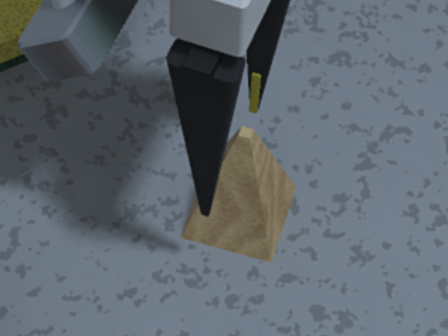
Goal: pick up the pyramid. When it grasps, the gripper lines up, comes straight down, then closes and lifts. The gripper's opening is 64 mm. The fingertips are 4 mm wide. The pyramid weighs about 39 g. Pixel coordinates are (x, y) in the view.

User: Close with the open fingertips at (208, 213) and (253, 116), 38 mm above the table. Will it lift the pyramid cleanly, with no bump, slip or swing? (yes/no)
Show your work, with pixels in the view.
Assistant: Way in: clear.
The fingers overlap it by 28 mm from their tips.
Width at the pads: 25 mm
Once gripped, the pads press on it about 20° from head-on.
Weight: about 39 g
Center of mass: (240, 191), 6 mm horizontally from the middle of where it's gripped
The pads can hold that.
Answer: yes
